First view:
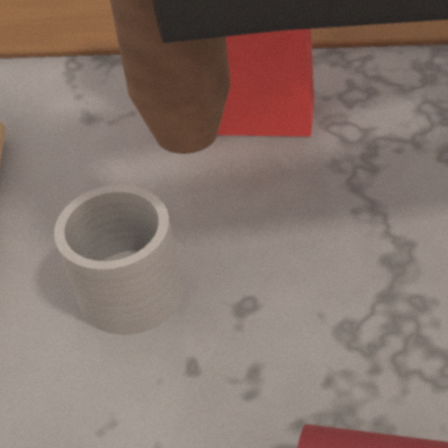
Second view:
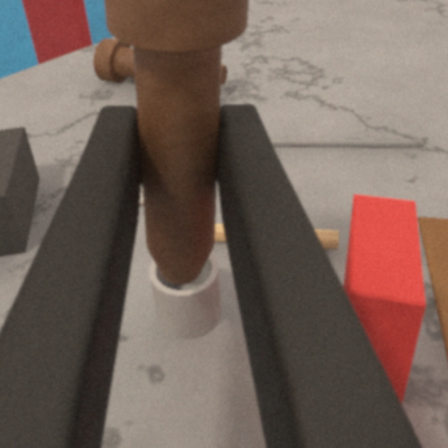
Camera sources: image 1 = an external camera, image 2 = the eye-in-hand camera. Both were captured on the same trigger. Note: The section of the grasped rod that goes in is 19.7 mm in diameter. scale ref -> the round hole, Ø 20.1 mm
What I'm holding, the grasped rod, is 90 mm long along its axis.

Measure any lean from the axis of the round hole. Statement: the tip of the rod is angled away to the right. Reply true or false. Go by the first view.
false
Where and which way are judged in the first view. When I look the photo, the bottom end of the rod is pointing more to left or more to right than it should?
left
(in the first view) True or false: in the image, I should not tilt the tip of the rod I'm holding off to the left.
True
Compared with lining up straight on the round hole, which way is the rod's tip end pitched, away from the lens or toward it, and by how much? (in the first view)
Toward the lens, 5°
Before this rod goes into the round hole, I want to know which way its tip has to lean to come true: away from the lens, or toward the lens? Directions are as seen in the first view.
Away from the lens
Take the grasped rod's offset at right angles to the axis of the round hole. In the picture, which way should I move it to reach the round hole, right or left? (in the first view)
left
